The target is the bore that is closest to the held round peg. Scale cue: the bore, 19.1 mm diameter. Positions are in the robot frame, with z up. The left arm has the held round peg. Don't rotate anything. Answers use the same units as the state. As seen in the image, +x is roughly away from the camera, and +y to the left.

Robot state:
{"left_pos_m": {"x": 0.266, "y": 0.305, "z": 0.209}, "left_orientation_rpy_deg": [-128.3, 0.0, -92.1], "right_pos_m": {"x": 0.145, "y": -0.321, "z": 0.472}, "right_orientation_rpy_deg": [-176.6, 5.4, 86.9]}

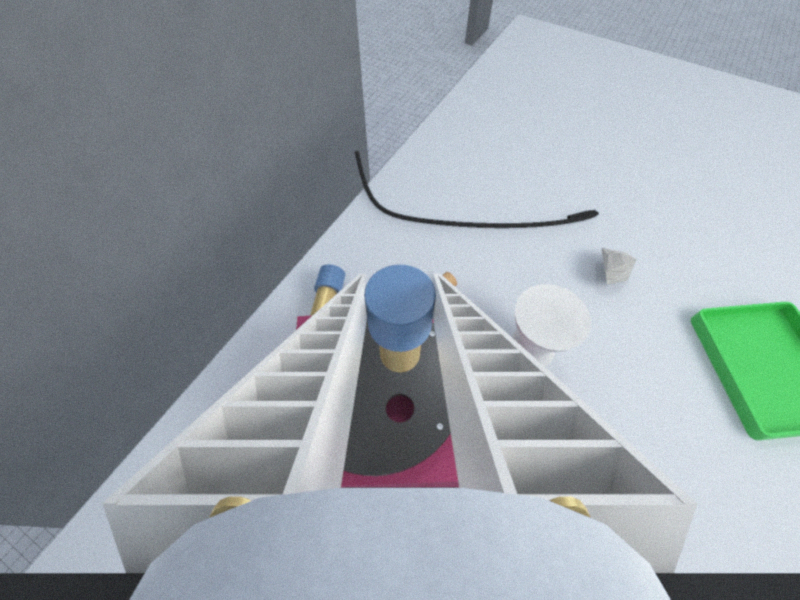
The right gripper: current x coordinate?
0.145

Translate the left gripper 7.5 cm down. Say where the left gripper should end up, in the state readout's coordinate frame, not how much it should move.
{"x": 0.266, "y": 0.305, "z": 0.134}
